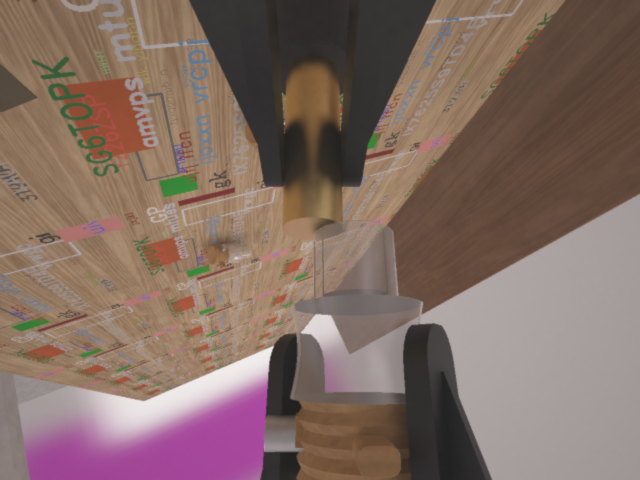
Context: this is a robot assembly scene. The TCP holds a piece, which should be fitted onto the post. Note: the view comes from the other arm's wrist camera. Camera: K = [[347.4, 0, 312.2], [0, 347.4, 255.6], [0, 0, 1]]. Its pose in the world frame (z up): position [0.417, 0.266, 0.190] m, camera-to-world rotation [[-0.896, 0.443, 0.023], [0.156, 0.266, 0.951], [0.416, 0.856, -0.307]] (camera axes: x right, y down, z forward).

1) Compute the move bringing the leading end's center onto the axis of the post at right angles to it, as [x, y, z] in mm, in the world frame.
[7.7, -3.6, -3.7]
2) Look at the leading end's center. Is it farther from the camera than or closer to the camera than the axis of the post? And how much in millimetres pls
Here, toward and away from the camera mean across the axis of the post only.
farther, 3 mm
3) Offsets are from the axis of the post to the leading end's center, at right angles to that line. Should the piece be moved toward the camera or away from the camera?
toward the camera
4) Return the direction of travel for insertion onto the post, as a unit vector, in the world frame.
[-0.42, 0.03, -0.91]
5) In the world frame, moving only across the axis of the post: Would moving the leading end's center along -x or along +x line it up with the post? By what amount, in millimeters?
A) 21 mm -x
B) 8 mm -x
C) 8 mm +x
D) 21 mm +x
C
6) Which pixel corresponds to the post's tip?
[312, 229]
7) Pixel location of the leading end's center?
[352, 235]
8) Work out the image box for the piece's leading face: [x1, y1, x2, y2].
[313, 219, 393, 247]
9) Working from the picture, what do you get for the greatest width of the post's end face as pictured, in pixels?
61 px
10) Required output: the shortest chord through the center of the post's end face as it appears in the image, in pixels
23 px
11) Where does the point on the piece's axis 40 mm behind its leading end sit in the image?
[361, 431]
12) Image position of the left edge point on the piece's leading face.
[313, 236]
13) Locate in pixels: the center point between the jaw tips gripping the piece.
[355, 330]
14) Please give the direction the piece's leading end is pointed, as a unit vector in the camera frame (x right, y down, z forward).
[-0.01, -0.95, 0.30]
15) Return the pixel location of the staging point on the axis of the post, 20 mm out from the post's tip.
[312, 321]
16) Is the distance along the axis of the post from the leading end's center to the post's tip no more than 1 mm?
yes
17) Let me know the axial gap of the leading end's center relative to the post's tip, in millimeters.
1 mm
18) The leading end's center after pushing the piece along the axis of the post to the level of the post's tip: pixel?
[352, 233]
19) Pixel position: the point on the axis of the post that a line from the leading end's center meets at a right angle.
[312, 231]
